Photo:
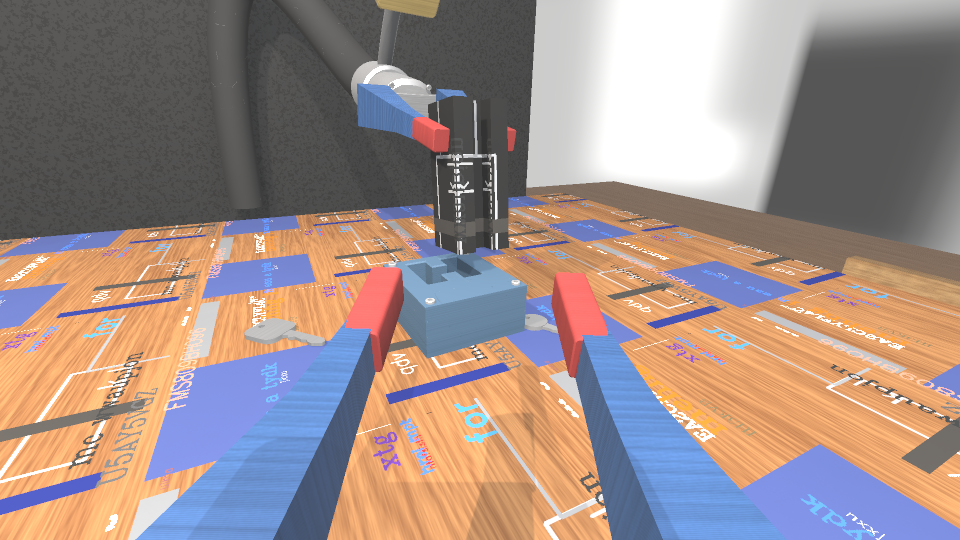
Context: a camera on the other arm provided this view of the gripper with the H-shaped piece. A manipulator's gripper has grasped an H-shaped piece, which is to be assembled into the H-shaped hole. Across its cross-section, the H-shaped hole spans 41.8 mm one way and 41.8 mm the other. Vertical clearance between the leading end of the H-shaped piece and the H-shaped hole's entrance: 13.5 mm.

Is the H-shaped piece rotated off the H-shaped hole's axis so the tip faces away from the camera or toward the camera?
Toward

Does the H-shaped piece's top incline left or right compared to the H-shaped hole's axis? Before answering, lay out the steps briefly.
Tip at (471, 246)
50 mm back along its center line: (468, 177)
If it were straight, that would be at (471, 178)
The difference has a component of 2.5 px left
At about 1.42 px/mm, that's 2.5 / 1.42 = 1.8 mm
Its top leans asin(1.8 / 50) = 2° that way, so its tip points right
=> Left

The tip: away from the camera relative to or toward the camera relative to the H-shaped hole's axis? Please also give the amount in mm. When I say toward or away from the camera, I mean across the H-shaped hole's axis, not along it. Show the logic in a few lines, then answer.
Tip at (471, 246), H-shaped hole at (444, 268)
Gap along the axis ≈ 13.5 mm
Pushed straight in, it lands at (471, 263)
Its miss has a component of 4.7 px away from the camera
Scale that way ≈ 0.48 px/mm
Offset = 4.7 / 0.48 = 9.8 mm
=> 9.8 mm away

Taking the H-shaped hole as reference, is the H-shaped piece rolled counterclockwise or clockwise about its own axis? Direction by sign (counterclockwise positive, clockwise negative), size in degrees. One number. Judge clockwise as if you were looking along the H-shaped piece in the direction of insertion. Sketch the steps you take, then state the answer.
Across its tip, its midline runs from (446, 250) to (494, 243)
Matched to the H-shaped hole, that would run from (446, 250) to (494, 243)
So it's rolled about 0°
=> 0

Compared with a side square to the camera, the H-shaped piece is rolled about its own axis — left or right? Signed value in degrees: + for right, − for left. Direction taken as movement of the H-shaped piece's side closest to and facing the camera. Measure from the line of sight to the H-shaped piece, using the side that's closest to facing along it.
28
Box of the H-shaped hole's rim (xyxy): [408, 256, 480, 283]
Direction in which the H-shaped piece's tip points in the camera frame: [0.03, 0.97, 0.25]
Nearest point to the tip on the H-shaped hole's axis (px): (443, 251)
